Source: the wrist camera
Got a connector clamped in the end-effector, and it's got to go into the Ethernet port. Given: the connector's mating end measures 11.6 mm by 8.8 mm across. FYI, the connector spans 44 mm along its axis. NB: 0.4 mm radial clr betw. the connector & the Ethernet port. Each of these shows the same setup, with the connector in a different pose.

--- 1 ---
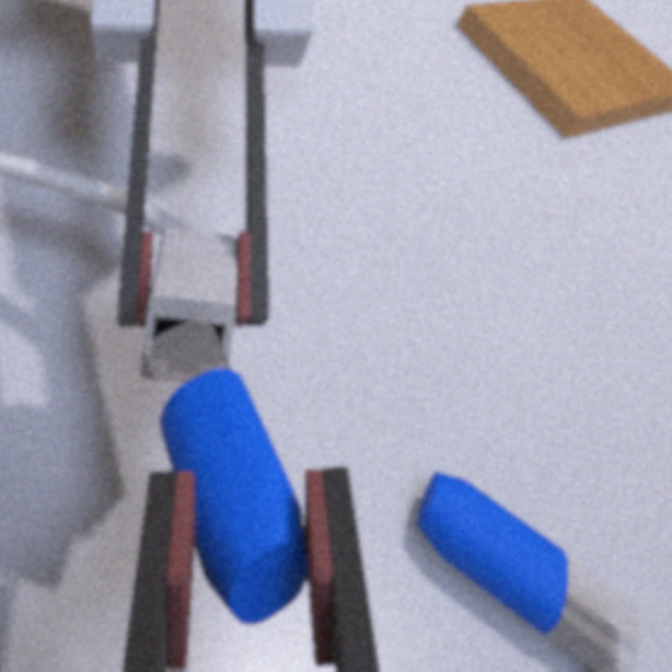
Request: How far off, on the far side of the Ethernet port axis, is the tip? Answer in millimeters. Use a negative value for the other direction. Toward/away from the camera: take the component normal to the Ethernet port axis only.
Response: -2
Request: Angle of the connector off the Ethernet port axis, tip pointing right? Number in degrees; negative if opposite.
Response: -19
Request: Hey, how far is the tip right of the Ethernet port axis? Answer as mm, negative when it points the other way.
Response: -1
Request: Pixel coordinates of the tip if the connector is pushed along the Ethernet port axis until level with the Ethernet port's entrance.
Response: [180, 332]

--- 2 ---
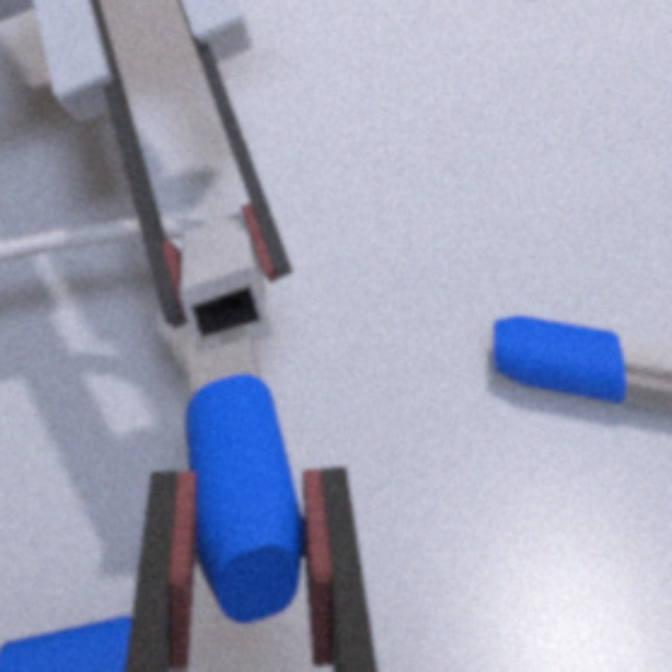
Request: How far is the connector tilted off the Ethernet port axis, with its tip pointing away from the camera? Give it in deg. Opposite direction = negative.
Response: 1
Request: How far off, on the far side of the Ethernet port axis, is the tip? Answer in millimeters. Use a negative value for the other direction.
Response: -7
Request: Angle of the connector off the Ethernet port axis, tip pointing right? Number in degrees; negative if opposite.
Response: -5
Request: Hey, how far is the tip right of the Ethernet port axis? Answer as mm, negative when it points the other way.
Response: -2
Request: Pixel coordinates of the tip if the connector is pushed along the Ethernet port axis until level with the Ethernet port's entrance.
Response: [215, 277]

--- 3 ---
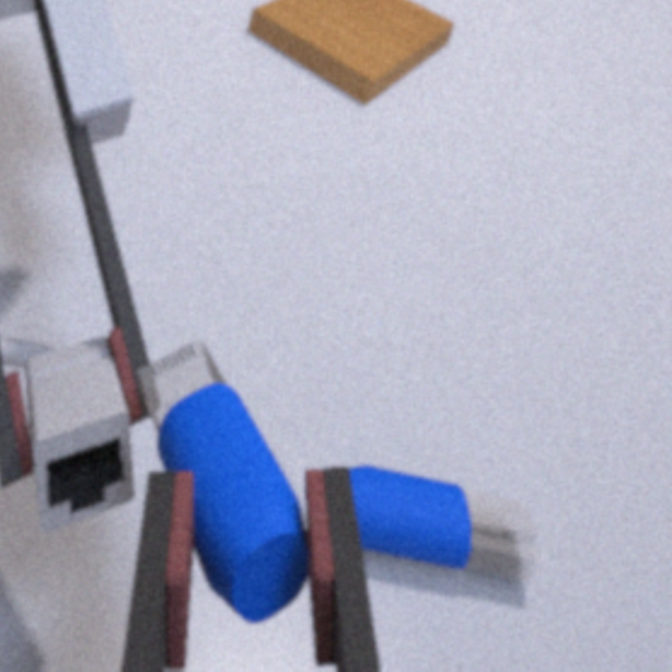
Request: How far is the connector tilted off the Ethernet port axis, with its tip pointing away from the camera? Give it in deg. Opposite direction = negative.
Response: 1
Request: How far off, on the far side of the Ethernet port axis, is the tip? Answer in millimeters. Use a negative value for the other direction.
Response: -8
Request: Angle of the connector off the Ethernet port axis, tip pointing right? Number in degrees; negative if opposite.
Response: -2
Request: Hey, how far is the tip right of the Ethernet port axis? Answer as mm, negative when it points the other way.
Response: 18
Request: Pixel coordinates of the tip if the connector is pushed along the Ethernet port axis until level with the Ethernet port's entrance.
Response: [173, 369]

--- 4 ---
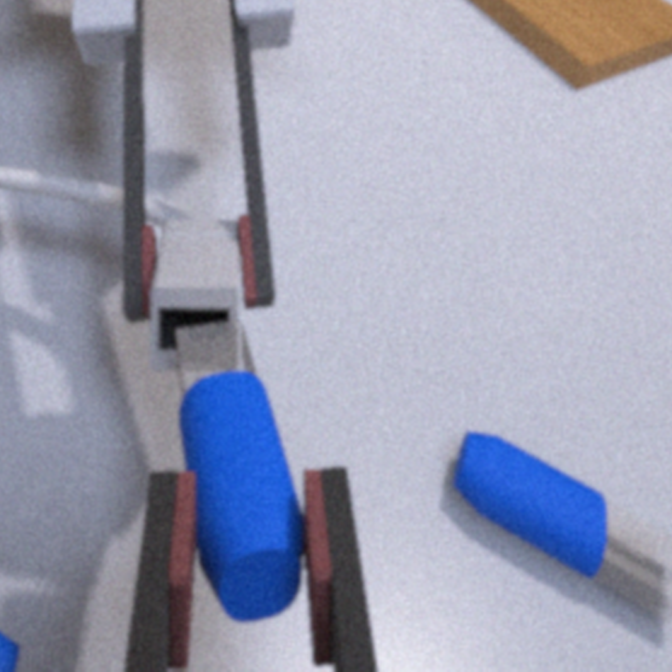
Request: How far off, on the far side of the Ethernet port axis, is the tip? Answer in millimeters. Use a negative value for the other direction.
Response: 1
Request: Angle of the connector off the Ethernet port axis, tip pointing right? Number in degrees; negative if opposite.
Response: -11
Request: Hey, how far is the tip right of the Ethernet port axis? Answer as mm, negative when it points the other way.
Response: 3
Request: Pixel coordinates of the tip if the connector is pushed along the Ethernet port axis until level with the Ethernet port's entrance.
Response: [209, 337]

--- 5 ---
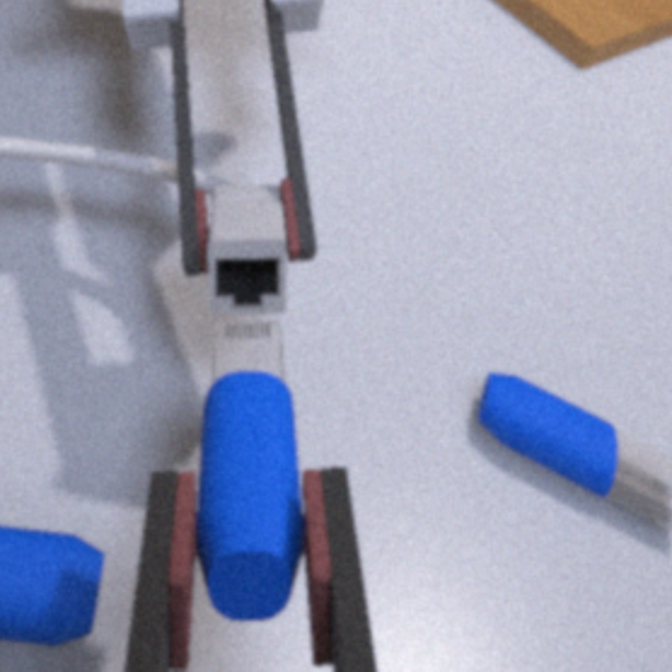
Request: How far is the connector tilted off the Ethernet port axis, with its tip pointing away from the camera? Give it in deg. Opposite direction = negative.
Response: 0
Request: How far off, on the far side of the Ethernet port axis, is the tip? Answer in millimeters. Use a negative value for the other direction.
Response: 0
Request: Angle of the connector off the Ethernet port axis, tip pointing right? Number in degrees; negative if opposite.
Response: 0
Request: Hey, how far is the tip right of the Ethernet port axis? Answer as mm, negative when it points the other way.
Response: 0
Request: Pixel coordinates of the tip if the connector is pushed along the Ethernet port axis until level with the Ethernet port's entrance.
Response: [247, 276]
